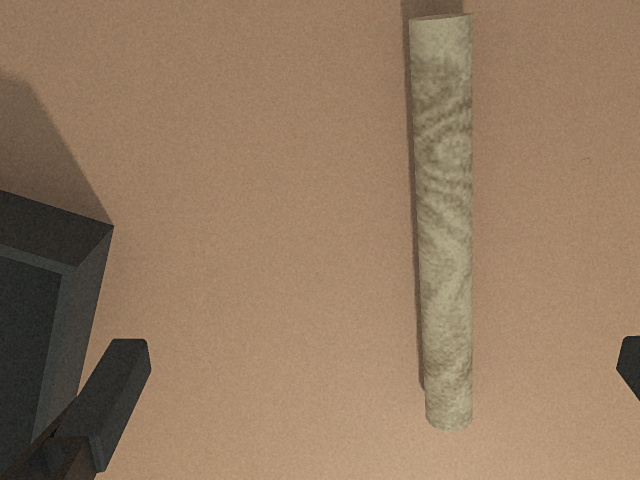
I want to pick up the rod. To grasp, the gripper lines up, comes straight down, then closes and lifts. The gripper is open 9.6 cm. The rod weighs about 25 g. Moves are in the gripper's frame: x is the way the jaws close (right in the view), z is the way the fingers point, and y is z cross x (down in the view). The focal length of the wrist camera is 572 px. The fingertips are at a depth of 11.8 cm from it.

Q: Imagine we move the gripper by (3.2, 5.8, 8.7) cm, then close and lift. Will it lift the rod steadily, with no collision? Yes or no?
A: Yes

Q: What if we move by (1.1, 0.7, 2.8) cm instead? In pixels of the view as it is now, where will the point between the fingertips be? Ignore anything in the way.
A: (414, 312)

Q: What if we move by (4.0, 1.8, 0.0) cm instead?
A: (565, 420)

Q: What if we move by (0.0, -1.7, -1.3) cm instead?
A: (391, 315)

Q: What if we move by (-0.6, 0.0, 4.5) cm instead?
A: (347, 258)
